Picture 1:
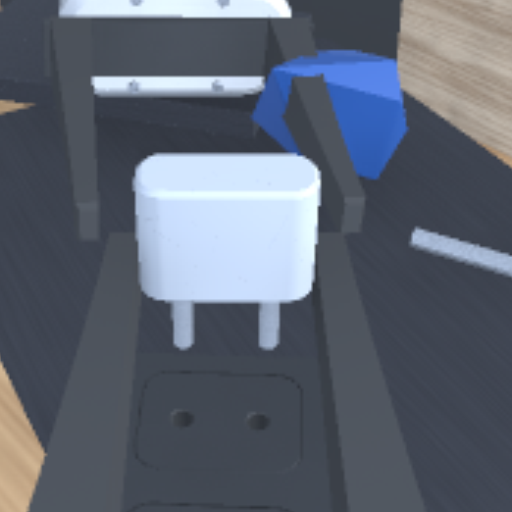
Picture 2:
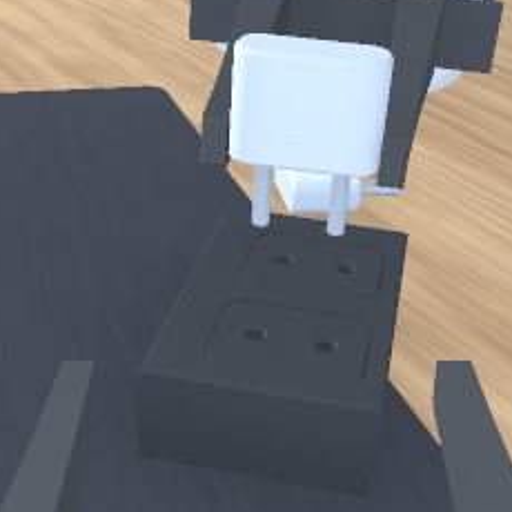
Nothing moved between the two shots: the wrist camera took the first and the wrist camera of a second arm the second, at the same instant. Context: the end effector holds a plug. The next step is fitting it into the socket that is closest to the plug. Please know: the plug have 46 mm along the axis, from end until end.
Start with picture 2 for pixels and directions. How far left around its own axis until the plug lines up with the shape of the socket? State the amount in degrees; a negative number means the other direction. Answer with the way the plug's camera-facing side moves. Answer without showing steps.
3

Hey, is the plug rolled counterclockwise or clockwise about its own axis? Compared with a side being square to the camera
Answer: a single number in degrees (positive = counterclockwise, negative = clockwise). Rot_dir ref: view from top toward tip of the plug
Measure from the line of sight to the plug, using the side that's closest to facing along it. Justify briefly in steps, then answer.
Across its tip, its midline runs from (251, 222) to (343, 234)
Square to the camera, that would run from (251, 224) to (343, 232)
So it's rolled about 4° clockwise
Final answer: -4

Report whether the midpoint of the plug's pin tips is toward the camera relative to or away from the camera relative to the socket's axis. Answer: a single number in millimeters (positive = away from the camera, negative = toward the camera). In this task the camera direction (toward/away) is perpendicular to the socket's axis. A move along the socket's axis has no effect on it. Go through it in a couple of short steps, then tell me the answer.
Picture 2: tip at (297, 228), socket at (290, 339)
Picture 1: tip at (225, 343), socket at (220, 419)
Let g be the gap along the axis, d the offset away from picture 2's camera, and s the offset to the right in picture 2
s ≈ -1.1 mm
In picture 2 it looks 28.0 mm out along the axis: 0.84 g + 0.55 d = 28.0
In picture 1 it looks 17.2 mm out along the axis: 0.66 g - 0.75 d - 0.04 s = 17.2
Solving: g = 30.7 mm, d = 4.1 mm
Final answer: 4.1
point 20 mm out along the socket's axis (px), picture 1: (219, 364)
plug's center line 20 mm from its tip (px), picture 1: (226, 275)
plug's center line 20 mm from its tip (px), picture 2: (304, 154)
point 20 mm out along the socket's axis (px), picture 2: (297, 274)
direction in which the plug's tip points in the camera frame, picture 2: [-0.07, 0.86, 0.50]
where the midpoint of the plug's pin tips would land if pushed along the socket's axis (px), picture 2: (287, 331)
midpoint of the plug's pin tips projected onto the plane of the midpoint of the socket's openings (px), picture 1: (225, 432)
